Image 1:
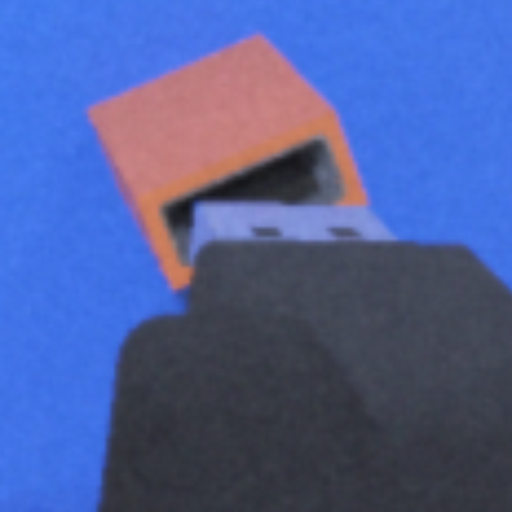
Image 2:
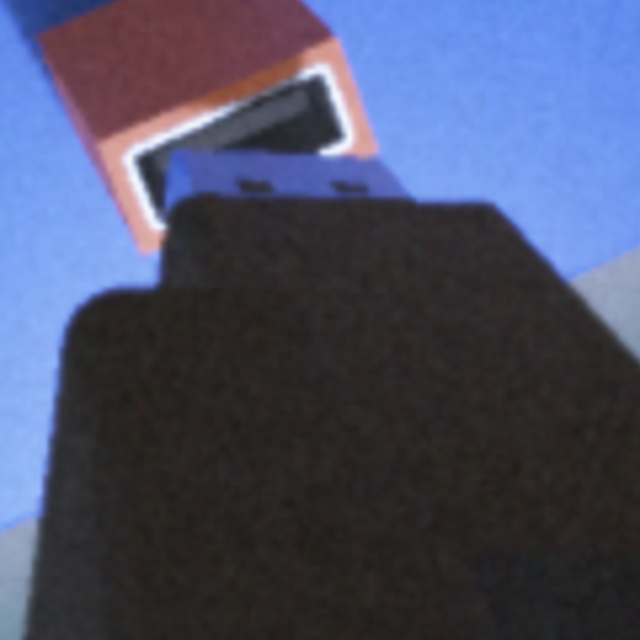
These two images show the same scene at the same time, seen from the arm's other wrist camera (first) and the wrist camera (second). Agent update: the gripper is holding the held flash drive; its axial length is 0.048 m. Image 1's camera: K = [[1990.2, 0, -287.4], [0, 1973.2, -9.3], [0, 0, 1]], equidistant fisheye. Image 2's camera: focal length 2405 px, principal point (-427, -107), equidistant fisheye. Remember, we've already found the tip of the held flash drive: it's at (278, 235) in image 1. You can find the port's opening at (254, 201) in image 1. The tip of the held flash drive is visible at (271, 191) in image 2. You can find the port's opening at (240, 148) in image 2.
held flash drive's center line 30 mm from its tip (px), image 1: (421, 428)
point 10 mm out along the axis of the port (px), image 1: (289, 251)
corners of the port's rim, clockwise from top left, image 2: (129, 155), (323, 69), (348, 140), (157, 225)
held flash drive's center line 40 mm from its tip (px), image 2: (506, 532)
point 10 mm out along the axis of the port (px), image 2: (284, 208)
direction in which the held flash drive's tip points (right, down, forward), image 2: [0.03, -0.22, 0.97]
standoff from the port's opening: 7.2 mm
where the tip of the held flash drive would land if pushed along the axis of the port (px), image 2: (240, 148)
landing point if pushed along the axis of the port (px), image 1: (253, 200)
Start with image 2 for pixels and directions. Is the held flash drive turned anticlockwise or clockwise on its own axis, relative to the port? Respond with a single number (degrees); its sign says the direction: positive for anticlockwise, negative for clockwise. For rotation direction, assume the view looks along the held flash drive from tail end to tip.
-27
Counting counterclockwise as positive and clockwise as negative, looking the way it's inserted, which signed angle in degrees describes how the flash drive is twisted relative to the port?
-27°
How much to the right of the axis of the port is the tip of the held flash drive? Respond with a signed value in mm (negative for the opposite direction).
0.0
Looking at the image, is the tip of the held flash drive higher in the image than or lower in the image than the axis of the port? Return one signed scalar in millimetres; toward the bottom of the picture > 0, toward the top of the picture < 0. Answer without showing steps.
0.0
